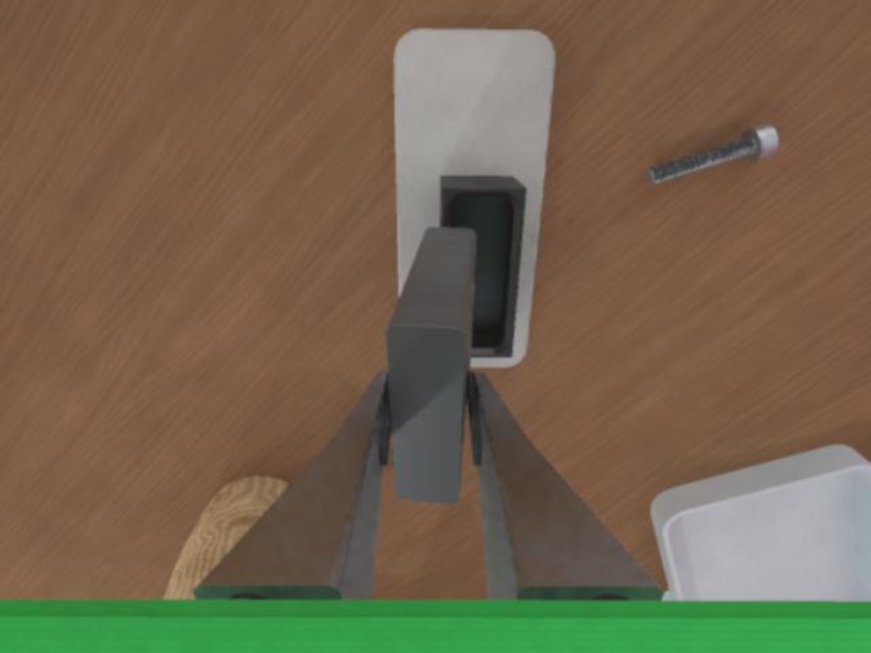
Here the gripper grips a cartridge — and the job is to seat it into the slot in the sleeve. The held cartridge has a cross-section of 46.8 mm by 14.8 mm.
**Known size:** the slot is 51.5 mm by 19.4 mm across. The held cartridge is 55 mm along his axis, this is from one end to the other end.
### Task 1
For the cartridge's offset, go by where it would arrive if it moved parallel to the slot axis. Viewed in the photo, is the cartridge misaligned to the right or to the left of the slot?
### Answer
Left

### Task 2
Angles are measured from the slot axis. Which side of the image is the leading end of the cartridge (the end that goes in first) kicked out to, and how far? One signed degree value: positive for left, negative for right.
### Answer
-8°

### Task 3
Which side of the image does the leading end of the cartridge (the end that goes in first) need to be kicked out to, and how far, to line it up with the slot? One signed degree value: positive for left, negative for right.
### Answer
8°

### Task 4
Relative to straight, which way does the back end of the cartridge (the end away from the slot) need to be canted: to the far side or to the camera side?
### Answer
Camera side

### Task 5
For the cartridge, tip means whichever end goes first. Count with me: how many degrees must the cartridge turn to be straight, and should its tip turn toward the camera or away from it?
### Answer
5 degrees, away from the camera.

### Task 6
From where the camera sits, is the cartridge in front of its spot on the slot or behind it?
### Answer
behind
